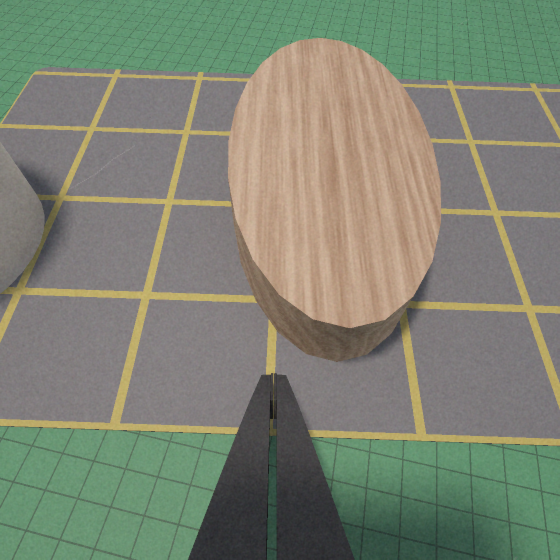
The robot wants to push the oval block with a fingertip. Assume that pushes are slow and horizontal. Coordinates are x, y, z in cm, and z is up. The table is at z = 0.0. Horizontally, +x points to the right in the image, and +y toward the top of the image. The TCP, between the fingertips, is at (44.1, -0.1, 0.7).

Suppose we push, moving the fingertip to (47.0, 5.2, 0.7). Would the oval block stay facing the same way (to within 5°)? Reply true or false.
false

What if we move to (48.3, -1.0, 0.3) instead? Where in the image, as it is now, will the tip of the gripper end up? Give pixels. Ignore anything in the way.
(402, 413)

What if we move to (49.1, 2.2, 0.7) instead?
(412, 317)
